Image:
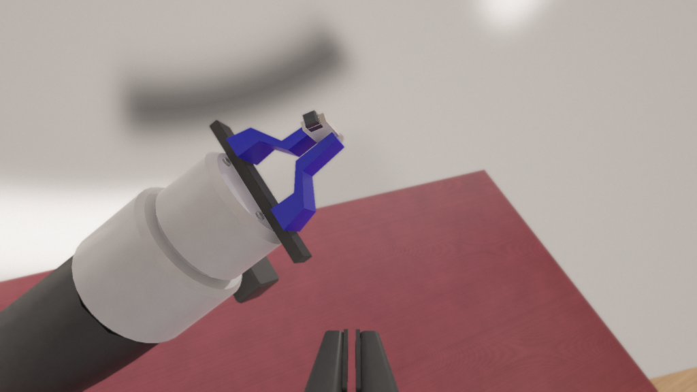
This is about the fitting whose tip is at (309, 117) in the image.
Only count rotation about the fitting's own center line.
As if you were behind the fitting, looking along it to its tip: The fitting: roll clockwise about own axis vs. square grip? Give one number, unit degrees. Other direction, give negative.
-18

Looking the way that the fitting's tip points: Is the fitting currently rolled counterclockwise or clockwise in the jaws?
Counterclockwise

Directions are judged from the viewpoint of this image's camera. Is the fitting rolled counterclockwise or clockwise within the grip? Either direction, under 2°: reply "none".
Clockwise
